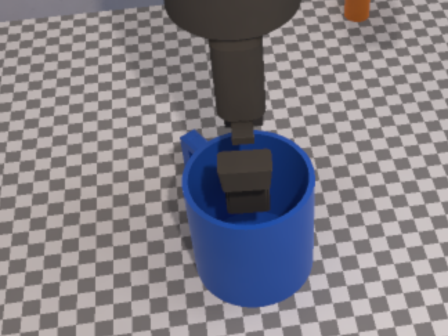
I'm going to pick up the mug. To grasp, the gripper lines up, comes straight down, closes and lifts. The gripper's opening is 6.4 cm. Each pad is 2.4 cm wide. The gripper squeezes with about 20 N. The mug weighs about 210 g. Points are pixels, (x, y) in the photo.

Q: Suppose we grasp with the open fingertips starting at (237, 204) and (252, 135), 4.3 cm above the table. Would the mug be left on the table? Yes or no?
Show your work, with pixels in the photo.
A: Way in: clear.
The fingers overlap it by 3.9 cm from their tips.
Width at the pads: 0.8 cm
Once gripped, the pads press on it about 10° from head-on.
Weight: about 210 g
Center of mass: (246, 220), 3.2 cm horizontally from the middle of where it's gripped
The pads can hold that.
Answer: No
